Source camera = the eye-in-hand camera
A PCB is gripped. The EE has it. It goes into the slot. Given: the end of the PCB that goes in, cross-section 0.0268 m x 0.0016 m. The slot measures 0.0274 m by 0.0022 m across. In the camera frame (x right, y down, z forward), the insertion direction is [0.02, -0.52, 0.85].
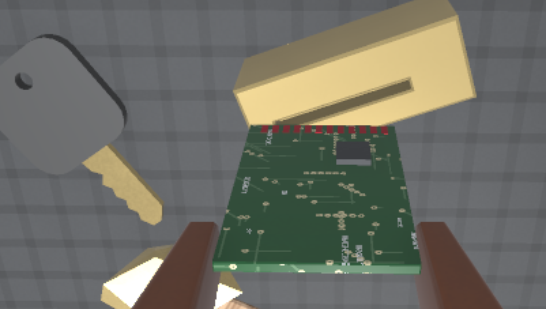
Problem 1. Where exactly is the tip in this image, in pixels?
x=322, y=128

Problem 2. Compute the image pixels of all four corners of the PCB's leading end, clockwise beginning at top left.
x=250, y=124, x=394, y=125, x=393, y=133, x=251, y=132

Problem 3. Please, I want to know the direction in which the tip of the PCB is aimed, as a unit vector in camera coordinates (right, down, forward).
[0.02, -0.52, 0.85]

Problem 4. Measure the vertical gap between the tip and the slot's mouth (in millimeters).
7 mm

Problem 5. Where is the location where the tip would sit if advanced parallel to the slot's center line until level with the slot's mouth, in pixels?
x=322, y=114

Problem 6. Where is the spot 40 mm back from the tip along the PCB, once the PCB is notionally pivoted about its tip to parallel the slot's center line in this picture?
x=318, y=242

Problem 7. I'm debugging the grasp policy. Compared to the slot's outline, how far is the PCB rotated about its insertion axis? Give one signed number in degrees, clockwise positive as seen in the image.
19.2°

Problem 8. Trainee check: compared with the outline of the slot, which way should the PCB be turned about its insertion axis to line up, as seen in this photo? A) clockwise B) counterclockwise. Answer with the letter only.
B

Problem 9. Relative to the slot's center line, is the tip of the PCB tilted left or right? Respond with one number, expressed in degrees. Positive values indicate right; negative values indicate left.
0.3

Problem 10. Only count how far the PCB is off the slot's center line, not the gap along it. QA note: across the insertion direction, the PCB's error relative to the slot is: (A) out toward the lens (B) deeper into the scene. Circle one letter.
B
